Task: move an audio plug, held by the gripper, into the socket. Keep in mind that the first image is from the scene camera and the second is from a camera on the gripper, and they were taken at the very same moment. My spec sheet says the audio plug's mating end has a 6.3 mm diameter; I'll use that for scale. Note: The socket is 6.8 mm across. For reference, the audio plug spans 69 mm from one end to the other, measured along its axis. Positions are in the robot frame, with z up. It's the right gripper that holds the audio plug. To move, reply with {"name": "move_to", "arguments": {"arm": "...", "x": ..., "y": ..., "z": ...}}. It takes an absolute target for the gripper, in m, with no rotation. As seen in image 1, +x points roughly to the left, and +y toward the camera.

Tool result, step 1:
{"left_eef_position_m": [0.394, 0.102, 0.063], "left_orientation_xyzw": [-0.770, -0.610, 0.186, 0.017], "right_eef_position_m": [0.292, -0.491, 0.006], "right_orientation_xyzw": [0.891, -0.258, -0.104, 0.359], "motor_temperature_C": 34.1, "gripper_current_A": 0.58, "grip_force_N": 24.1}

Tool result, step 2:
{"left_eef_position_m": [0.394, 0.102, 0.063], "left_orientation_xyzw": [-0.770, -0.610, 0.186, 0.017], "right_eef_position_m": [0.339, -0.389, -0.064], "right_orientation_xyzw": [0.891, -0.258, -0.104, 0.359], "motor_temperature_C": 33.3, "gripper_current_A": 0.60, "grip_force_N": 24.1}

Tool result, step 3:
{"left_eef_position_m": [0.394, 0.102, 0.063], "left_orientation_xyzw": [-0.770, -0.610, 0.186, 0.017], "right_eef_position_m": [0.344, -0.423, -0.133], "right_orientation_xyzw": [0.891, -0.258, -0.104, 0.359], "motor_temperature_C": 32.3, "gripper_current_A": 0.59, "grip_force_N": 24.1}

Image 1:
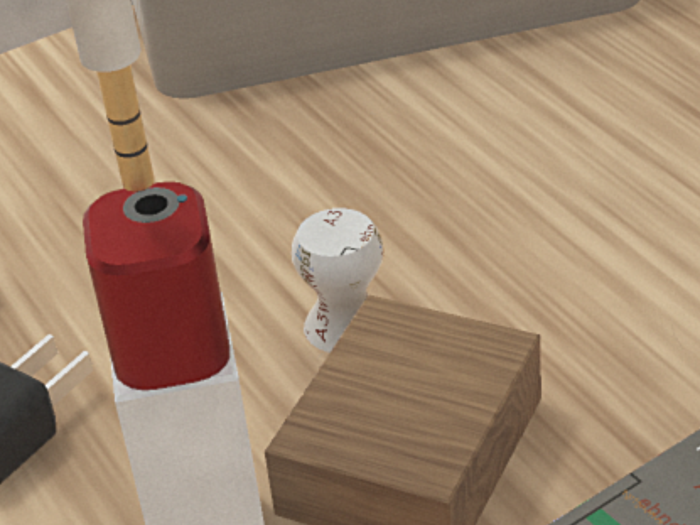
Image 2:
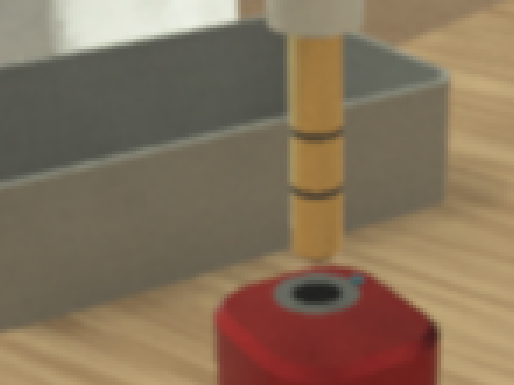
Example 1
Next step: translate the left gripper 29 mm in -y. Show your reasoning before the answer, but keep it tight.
Now at [0.394, 0.102, 0.063]
Move by [0.000, -0.029, 0.000]
x: 0.394 + 0.000 = 0.394
y: 0.102 - 0.029 = 0.073
z: 0.063 + 0.000 = 0.063
Answer: {"name": "move_to", "arguments": {"arm": "left", "x": 0.394, "y": 0.073, "z": 0.063}}
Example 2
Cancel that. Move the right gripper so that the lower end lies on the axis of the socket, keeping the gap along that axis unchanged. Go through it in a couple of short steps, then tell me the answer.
Now at [0.344, -0.423, -0.133]
Move by [-0.001, -0.003, 0.000]
x: 0.344 - 0.001 = 0.343
y: -0.423 - 0.003 = -0.426
z: -0.133 + 0.000 = -0.133
Answer: {"name": "move_to", "arguments": {"arm": "right", "x": 0.343, "y": -0.426, "z": -0.133}}
